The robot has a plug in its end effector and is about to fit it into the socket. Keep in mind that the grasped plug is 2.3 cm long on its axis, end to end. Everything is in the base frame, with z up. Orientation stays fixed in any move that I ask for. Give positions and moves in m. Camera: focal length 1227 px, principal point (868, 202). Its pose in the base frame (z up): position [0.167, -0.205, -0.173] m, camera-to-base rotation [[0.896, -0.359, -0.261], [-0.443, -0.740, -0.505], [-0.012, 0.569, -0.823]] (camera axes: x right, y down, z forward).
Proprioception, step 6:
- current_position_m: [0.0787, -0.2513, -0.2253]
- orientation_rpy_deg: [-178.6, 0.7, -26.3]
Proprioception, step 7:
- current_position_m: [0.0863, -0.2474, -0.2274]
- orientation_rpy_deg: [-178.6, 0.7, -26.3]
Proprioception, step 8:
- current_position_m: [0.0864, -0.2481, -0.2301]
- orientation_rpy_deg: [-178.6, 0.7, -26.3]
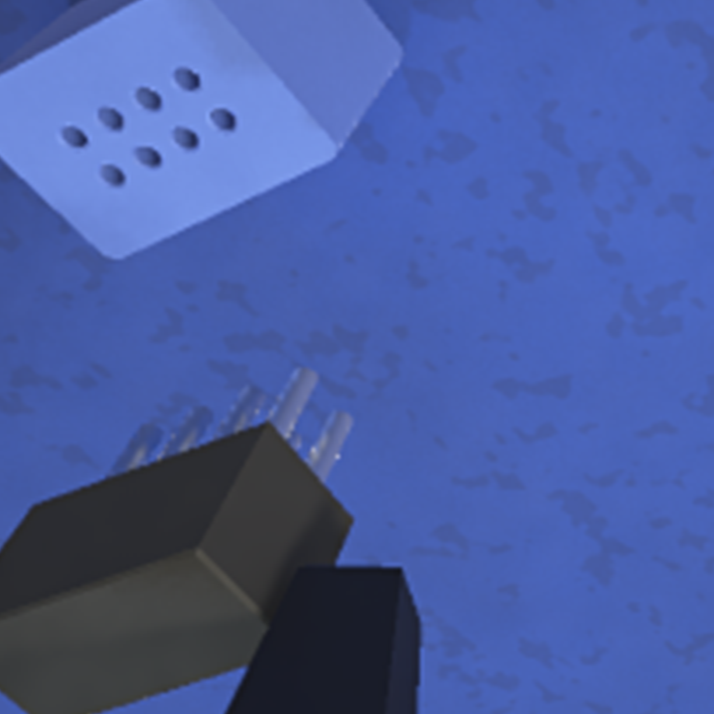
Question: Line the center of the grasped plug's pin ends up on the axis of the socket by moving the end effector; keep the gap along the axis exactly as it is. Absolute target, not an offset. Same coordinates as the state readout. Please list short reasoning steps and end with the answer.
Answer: Now at [0.0864, -0.2481, -0.2301]
Move by [-0.0133, 0.0185, 0.0000]
x: 0.0864 - 0.0133 = 0.0731
y: -0.2481 + 0.0185 = -0.2296
z: -0.2301 + 0.0000 = -0.2301
=> [0.0731, -0.2296, -0.2301]

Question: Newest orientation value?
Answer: [-178.6, 0.7, -26.3]

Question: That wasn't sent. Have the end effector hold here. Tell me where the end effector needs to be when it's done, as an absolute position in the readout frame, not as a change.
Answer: [0.0864, -0.2481, -0.2301]
